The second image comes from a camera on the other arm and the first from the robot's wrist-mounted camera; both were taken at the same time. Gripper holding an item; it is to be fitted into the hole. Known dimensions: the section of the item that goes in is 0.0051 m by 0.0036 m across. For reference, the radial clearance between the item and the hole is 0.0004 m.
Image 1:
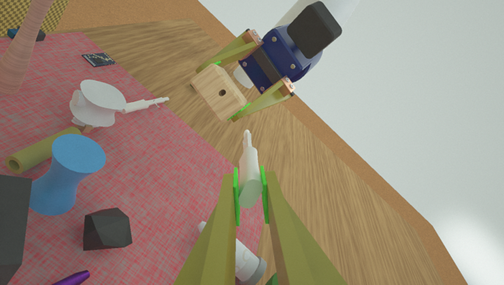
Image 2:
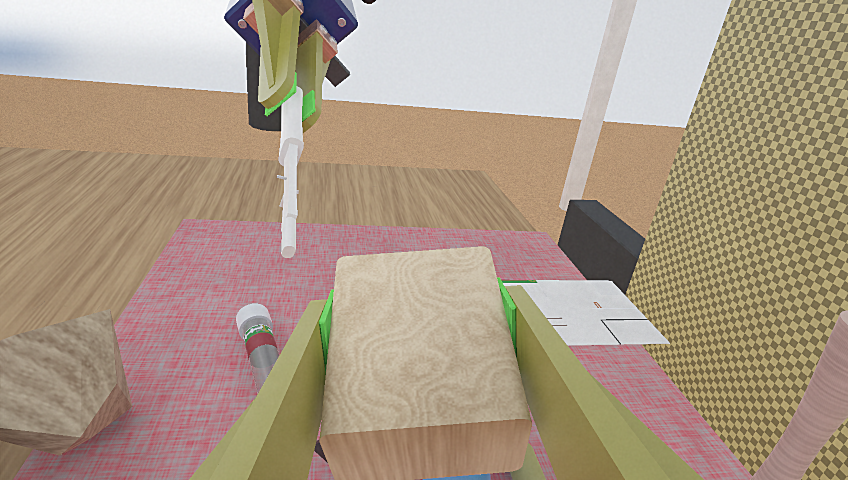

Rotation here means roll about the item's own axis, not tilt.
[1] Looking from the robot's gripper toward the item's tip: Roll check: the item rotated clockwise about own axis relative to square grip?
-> Yes
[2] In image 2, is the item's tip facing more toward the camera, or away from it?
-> Toward
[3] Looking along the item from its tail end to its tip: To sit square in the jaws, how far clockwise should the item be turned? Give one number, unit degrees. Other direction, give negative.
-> -29.2
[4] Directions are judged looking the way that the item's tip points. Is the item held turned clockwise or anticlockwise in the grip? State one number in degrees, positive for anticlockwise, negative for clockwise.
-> -29.2
